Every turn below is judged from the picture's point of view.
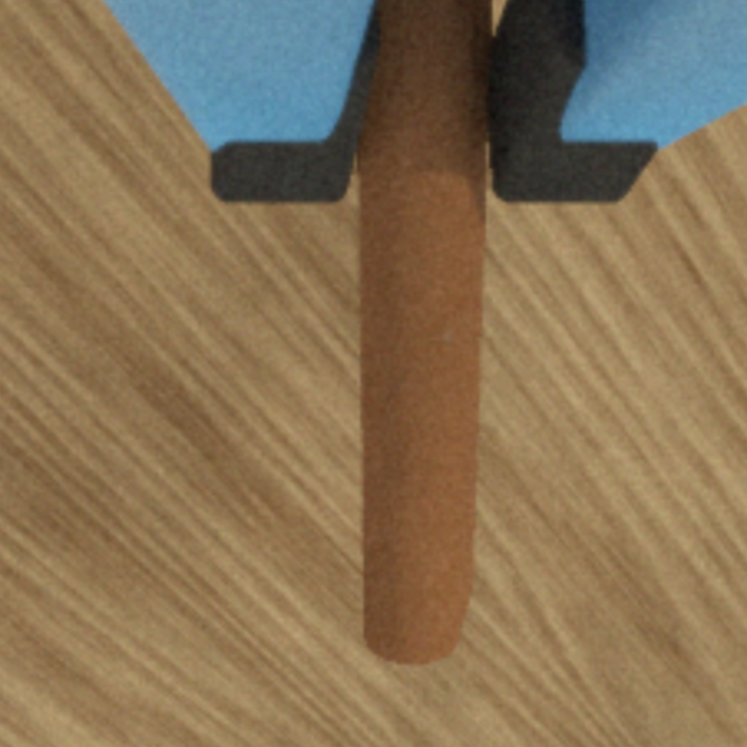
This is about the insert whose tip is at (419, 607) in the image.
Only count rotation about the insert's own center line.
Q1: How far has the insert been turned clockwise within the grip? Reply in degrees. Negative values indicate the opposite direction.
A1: 17.6
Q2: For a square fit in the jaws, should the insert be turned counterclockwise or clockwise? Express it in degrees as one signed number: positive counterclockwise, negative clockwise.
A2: 17.6
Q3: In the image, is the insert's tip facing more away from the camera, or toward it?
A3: away
